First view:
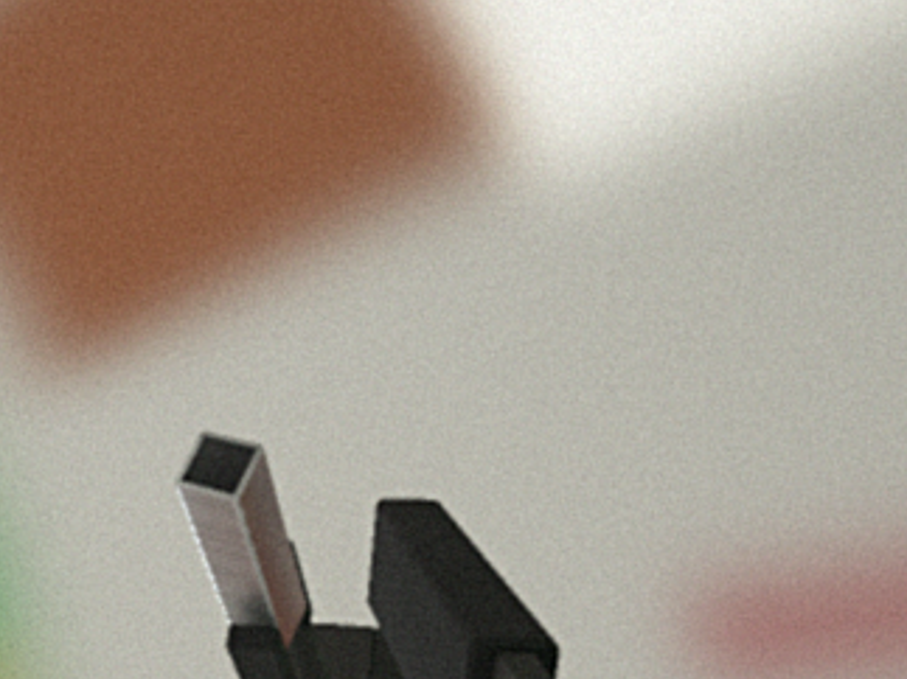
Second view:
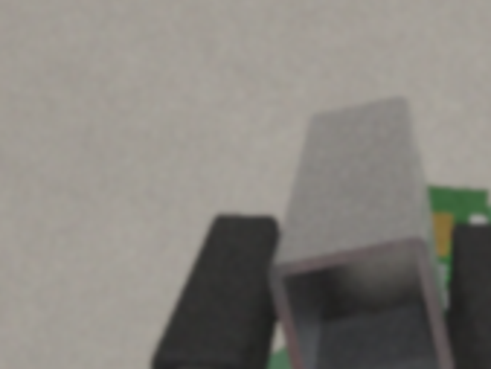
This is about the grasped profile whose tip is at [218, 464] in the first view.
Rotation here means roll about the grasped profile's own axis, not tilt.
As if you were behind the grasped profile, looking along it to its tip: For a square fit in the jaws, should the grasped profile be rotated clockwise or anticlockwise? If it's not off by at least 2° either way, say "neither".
clockwise
